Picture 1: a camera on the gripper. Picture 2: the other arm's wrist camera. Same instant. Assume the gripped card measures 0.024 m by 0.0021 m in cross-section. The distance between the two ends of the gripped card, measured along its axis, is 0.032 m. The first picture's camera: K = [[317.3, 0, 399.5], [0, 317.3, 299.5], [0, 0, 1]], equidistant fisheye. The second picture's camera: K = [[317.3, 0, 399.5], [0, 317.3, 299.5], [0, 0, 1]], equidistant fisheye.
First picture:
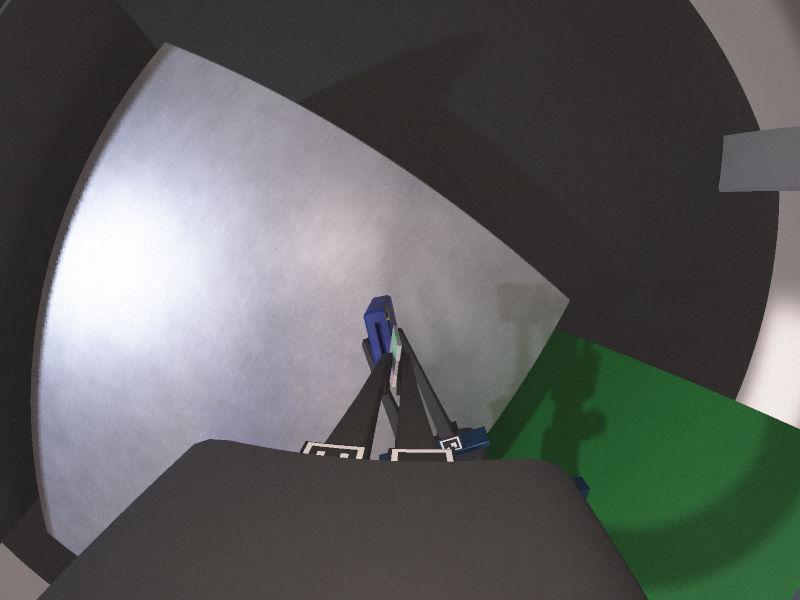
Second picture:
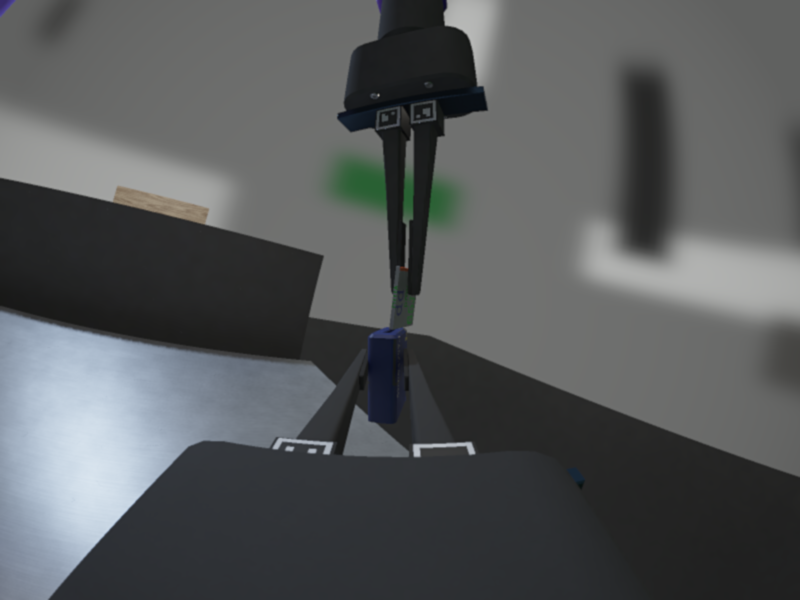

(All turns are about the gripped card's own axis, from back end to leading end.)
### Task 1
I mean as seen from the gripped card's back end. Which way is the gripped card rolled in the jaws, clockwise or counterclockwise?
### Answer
Clockwise
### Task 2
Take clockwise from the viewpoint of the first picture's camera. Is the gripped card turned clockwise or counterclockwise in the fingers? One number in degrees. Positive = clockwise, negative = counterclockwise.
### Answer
7
